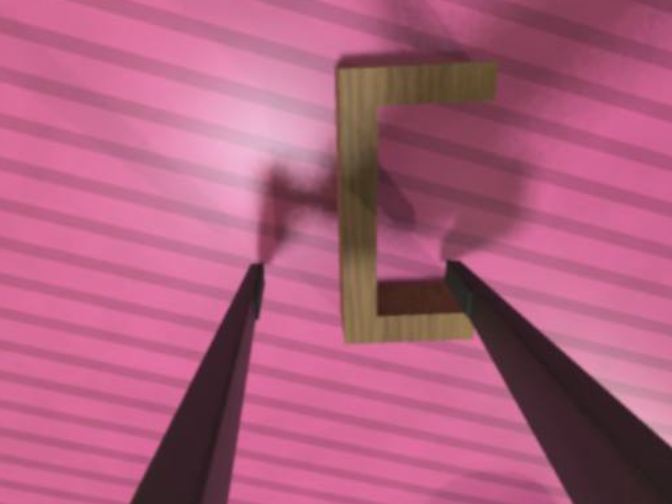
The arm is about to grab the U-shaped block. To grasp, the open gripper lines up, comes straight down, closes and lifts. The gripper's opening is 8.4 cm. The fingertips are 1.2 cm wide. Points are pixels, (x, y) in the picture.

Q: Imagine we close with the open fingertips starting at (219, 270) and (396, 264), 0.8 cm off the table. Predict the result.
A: It's held firmly, and lifts cleanly.
